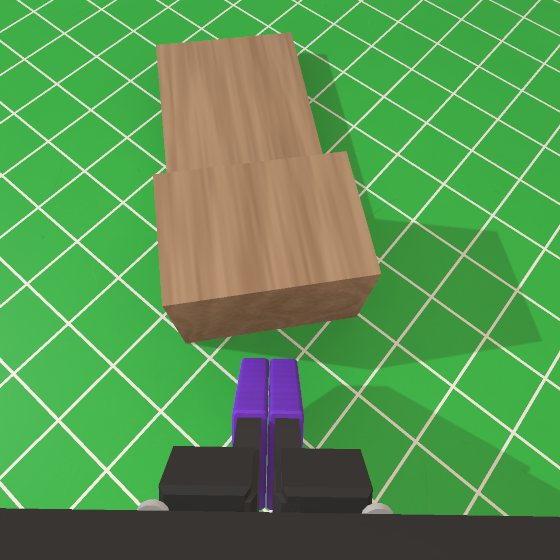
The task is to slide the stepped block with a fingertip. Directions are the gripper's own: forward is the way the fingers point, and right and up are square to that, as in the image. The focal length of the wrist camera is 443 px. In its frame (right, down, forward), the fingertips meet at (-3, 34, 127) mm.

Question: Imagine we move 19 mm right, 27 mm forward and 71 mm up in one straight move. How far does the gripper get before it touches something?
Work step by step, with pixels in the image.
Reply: Path of the gripper's tip: (268, 398) to (334, 149)
Height above the table: 10 mm to 31 mm
After 15 mm, a finger hits the stepped block at (259, 307).
Answer: About 15 mm
